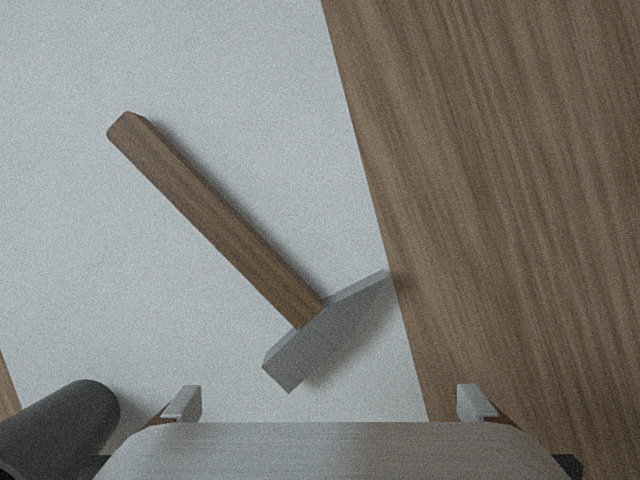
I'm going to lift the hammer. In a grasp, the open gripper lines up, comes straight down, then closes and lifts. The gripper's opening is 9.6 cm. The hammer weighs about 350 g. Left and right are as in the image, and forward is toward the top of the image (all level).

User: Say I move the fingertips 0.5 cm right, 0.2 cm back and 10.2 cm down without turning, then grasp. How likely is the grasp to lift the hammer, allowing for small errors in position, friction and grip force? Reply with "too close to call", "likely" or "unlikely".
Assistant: too close to call

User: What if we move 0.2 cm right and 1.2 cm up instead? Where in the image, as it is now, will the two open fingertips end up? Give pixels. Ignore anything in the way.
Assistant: (198, 415) and (472, 414)

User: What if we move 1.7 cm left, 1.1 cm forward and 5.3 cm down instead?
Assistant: (198, 327) and (391, 326)

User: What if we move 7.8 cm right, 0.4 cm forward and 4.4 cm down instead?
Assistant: (391, 349) and (595, 348)

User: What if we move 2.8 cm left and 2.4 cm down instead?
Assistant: (152, 373) and (373, 372)
